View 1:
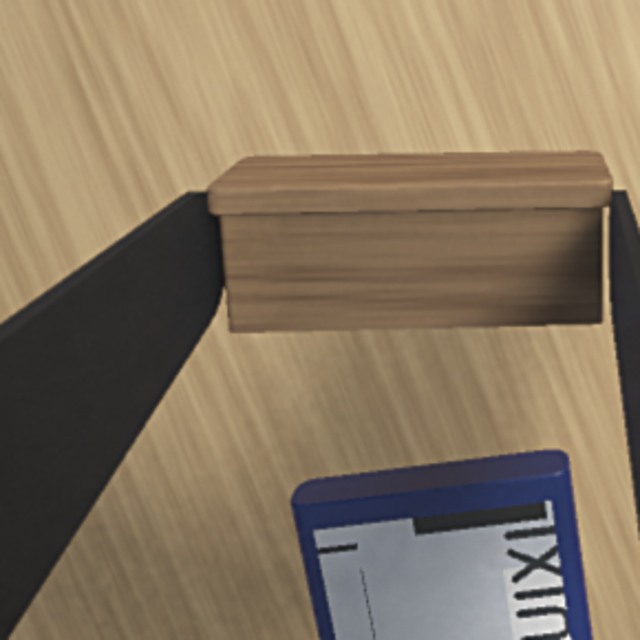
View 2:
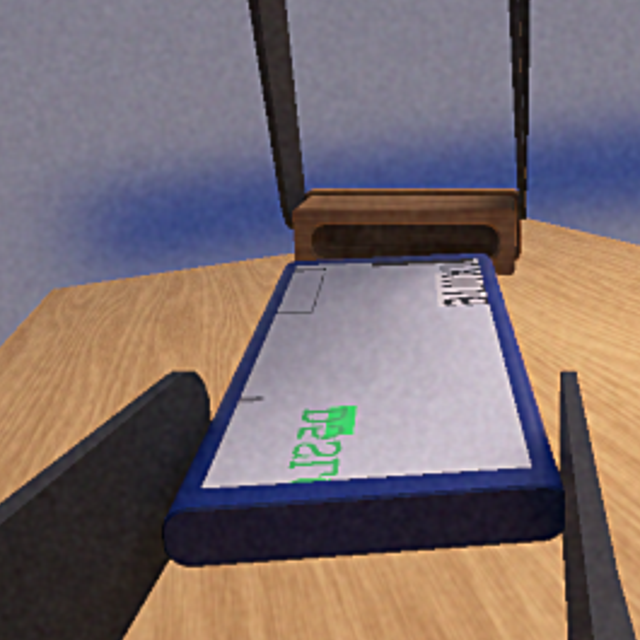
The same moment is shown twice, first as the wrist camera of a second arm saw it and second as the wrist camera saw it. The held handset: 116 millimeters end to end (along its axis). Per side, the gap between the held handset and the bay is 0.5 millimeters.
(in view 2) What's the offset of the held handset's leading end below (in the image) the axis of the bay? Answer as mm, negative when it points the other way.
0.3
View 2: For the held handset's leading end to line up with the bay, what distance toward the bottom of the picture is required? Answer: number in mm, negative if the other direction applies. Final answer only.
-0.3
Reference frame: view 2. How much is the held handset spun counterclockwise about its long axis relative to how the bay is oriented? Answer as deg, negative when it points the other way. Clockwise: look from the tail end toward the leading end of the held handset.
1
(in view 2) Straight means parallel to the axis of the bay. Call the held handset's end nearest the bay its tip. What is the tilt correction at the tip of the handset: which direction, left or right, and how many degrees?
Right, 7°
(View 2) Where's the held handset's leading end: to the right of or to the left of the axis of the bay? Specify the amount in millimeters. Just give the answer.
right, 0.3 mm
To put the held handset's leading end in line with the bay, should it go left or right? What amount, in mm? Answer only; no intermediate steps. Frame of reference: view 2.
left, 0.3 mm
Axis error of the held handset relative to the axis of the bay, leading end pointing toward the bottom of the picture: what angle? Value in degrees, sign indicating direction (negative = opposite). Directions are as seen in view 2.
-1
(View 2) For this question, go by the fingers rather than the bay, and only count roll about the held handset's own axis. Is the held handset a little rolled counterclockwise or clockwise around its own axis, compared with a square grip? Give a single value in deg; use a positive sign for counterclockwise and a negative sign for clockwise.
1
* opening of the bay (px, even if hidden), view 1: (422, 305)
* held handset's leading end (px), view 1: (430, 476)
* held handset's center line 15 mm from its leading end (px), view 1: (442, 549)
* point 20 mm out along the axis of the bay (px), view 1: (426, 414)
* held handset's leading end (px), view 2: (389, 273)
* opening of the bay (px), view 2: (404, 242)
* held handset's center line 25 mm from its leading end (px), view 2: (386, 304)
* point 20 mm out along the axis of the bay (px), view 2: (394, 260)
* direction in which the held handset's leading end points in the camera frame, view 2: [-0.11, -0.26, 0.96]
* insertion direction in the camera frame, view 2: [0.01, -0.25, 0.97]
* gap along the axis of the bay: 32.0 mm
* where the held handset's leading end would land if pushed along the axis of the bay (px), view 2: (405, 243)
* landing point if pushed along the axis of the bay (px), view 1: (424, 305)
